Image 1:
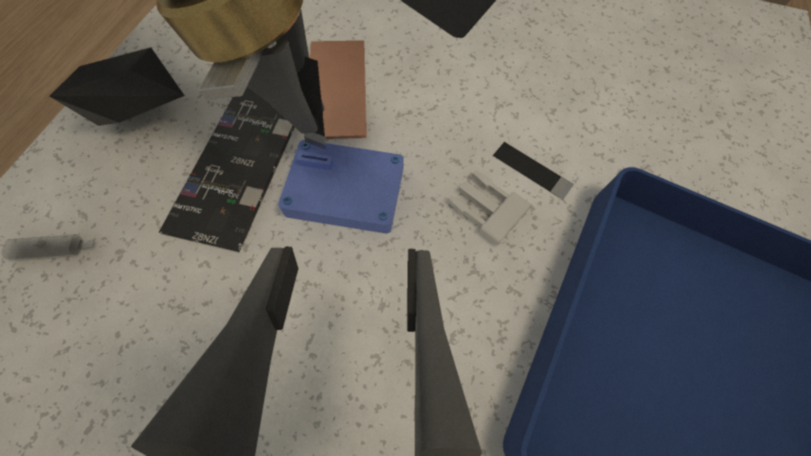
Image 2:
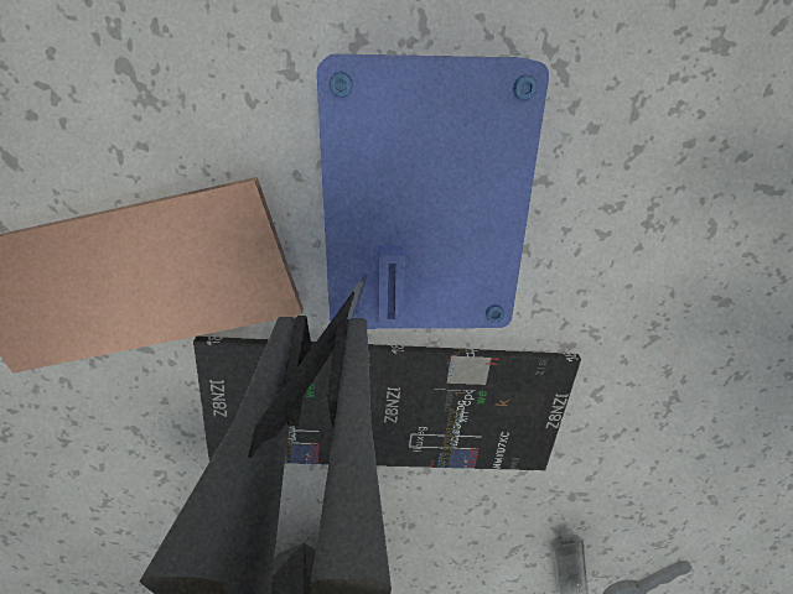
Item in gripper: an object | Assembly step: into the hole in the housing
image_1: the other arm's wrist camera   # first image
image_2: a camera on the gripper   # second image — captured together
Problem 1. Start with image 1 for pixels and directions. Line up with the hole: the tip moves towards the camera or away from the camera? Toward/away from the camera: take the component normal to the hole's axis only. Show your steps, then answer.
Image 1: tip at [315, 145], hole at [314, 157]
Image 2: tip at [358, 298], hole at [391, 292]
Let g be the gap along the axis, d the offset away from image 1's camera, and s the offset to the right in image 1
s ≈ 3.1 mm
In image 1 it looks 7.3 mm out along the axis: 0.6 g + 0.8 d - 0.01 s = 7.3
In image 2 it looks -9.0 mm across the axis (right is positive): -0.91 d - 0.42 s = -9.0
Solving: g = 0.9 mm, d = 8.5 mm
Answer: Towards

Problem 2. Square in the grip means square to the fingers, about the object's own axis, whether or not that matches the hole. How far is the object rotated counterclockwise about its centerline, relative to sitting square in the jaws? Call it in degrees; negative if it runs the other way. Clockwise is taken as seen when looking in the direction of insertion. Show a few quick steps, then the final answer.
Across its tip, its midline runs from [305, 141] to [326, 149]
Square in the fingers, that would run from [303, 143] to [327, 147]
So it's rolled about 17° clockwise
Answer: -17

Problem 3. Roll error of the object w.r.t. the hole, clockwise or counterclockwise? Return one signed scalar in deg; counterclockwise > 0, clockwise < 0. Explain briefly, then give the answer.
Across its tip, its midline runs from [305, 141] to [326, 149]
Matched to the hole, that would run from [303, 143] to [327, 147]
So it's rolled about 17° clockwise
Answer: -17

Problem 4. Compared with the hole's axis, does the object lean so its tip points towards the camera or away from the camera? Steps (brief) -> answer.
Tip at [315, 145]
50 mm back along its center line: [306, 70]
If it were straight, that would be at [297, 87]
The difference has a component of 17.5 px away from the camera
At about 1.39 px/mm, that's 17.5 / 1.39 = 12.6 mm
Its rear end leans asin(12.6 / 50) = 15° that way, so its tip points towards the camera
Answer: Towards

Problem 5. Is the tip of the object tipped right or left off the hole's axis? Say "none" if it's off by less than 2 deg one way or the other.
Left

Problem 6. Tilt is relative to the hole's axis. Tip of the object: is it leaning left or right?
Left.

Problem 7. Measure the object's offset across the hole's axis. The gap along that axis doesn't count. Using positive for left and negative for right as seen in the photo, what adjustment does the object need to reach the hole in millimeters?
+3.1 mm

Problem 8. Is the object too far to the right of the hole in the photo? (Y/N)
Y

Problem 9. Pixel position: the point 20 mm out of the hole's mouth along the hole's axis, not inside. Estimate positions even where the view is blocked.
[307, 138]

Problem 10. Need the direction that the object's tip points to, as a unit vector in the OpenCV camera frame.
[-0.08, 0.65, 0.76]

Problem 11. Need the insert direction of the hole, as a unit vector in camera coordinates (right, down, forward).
[-0.03, 0.40, 0.91]

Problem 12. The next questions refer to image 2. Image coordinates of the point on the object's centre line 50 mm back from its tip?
[270, 426]

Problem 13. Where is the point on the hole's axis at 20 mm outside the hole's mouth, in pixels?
[394, 333]

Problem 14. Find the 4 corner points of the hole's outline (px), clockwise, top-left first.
[388, 263], [395, 263], [394, 319], [387, 319]

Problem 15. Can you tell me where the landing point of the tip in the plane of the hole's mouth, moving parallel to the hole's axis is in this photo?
[358, 297]

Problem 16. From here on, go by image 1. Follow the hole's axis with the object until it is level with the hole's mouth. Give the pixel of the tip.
[315, 146]
